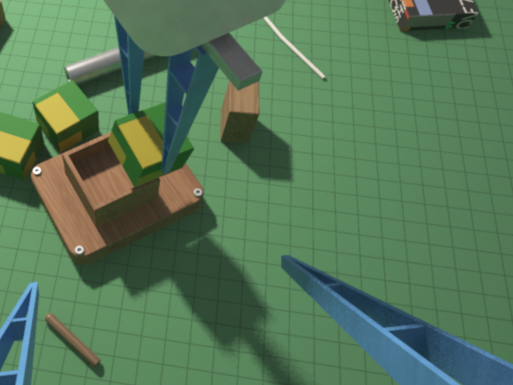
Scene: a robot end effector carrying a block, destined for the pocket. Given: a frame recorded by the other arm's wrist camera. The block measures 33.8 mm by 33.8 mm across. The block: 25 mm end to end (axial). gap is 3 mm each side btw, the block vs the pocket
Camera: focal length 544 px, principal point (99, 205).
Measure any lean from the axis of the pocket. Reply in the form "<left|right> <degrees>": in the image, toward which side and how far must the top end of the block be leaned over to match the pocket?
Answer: left 11
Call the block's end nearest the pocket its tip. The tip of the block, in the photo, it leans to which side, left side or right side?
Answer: left
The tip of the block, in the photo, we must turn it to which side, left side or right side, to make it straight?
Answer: right
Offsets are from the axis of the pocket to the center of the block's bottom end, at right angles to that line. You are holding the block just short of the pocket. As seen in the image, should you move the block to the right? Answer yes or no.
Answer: No
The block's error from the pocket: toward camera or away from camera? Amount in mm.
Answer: Away from camera, 1.7 mm.
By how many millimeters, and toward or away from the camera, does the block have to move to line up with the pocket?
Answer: 1.7 mm toward the camera.
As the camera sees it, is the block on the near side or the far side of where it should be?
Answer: the far side
